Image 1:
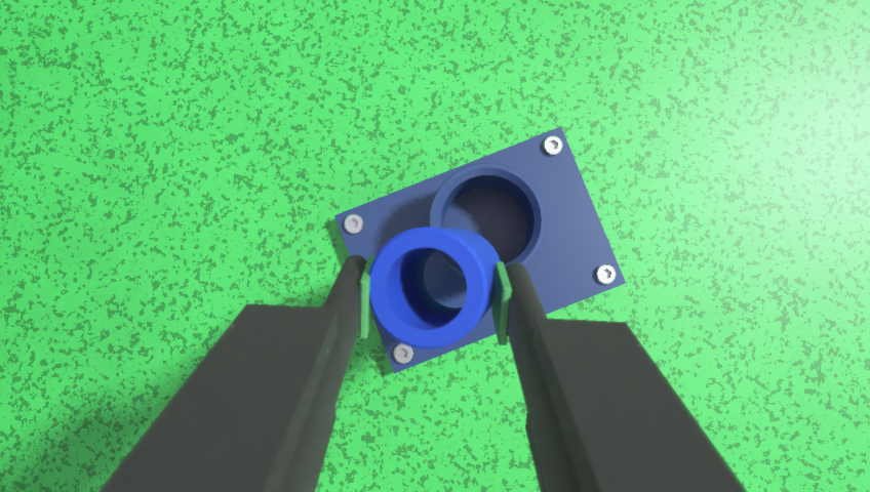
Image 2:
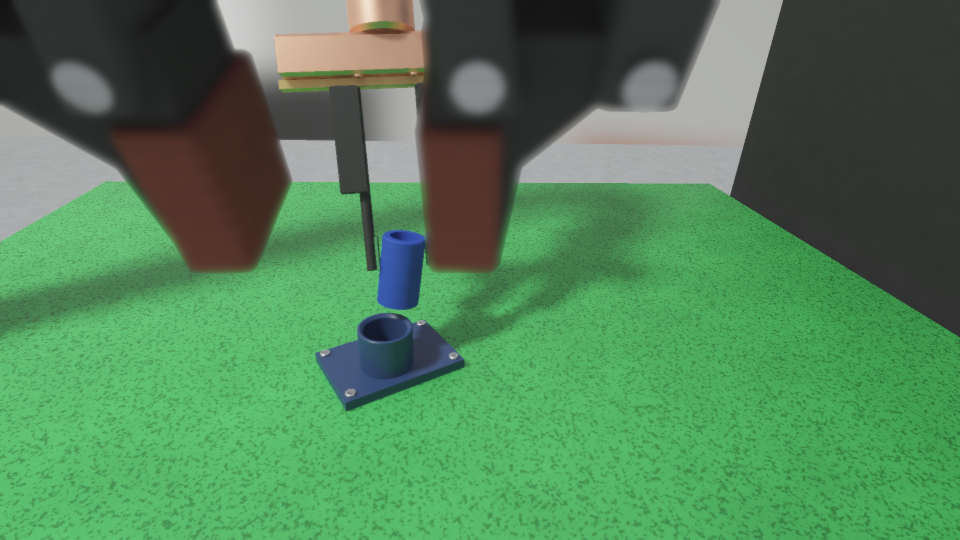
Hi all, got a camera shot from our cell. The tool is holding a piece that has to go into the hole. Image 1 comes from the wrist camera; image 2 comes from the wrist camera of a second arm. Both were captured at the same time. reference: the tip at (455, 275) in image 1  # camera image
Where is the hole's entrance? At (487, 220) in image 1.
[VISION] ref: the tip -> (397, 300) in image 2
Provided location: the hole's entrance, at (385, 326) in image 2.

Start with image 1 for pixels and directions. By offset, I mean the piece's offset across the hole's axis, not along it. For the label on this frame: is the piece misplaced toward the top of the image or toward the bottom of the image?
Bottom
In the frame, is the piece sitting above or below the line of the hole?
Below
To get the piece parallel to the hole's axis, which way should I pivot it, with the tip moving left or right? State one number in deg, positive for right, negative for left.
-8
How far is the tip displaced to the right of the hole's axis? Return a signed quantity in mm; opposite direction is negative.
-10.0
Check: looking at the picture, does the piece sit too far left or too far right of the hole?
Too far left
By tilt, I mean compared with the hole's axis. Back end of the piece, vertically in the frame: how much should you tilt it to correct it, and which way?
5°, up
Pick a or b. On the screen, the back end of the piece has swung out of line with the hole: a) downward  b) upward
a
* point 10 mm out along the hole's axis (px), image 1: (488, 216)
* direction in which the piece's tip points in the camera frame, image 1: [0.17, -0.02, 0.98]
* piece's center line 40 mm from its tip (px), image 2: (403, 245)
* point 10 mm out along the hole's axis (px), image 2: (384, 314)
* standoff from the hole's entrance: 8.9 mm
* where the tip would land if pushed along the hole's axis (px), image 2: (398, 311)
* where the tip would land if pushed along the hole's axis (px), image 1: (455, 276)
